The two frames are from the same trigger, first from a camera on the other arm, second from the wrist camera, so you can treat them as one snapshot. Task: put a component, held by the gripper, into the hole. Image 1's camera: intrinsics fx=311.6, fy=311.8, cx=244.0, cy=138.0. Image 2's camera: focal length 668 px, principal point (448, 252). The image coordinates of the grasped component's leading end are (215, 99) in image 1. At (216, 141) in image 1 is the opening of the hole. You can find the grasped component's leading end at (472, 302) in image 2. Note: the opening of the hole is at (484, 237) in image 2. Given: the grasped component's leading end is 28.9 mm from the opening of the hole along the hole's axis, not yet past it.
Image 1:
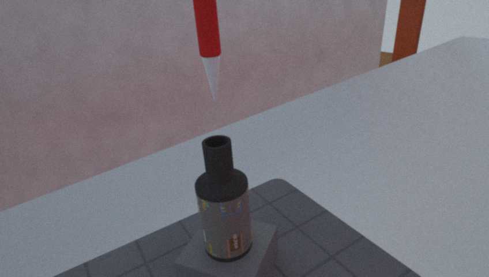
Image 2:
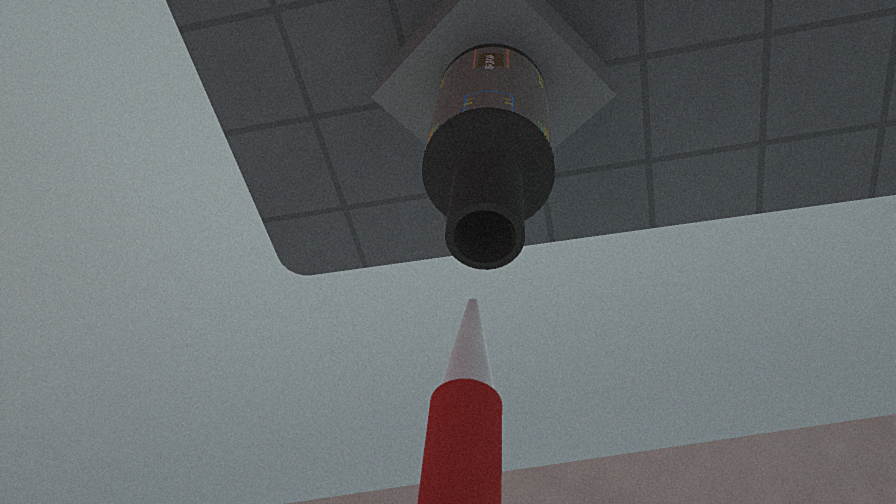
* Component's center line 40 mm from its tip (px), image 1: (207, 27)
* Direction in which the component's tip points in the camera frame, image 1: [0.06, 0.89, 0.45]
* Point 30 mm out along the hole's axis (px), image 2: (480, 321)
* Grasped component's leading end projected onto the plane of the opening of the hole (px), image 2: (478, 223)
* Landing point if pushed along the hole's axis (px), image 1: (220, 143)
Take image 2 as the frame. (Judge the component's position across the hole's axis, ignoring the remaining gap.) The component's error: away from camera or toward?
Toward the camera.
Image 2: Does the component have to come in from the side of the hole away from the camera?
No
